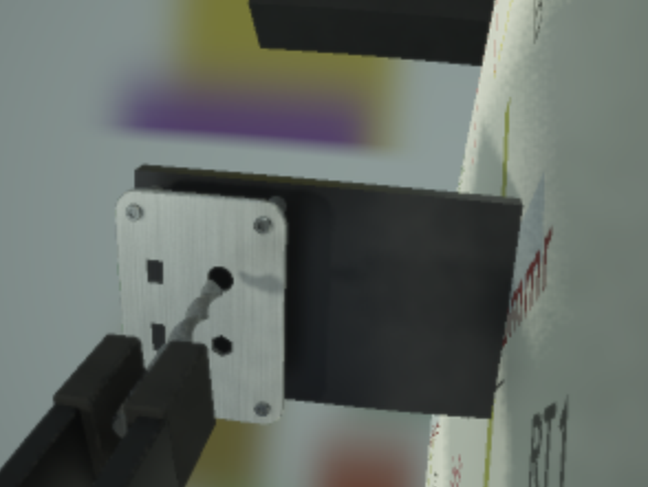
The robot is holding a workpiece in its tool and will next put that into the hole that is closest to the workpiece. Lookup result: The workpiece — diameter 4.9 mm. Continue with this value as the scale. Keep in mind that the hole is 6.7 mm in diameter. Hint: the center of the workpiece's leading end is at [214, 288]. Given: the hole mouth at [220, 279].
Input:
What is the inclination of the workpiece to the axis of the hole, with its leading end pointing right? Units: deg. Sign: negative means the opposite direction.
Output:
-2

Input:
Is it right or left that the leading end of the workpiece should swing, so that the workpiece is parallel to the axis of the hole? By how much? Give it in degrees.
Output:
2 degrees right

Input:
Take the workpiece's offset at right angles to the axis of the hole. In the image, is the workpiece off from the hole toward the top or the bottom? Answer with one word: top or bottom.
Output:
top

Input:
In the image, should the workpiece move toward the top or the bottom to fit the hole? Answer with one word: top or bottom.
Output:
bottom

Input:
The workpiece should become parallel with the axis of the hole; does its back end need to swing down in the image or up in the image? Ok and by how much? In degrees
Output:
1 degree down

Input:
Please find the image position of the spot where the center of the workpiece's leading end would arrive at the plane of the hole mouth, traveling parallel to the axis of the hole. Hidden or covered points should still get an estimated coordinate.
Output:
[224, 273]

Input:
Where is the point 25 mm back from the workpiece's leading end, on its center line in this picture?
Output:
[183, 336]

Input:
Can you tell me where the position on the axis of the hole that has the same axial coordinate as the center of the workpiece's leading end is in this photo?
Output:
[210, 293]

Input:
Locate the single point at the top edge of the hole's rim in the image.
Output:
[218, 266]

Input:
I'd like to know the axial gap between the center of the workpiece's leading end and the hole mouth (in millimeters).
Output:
8.5
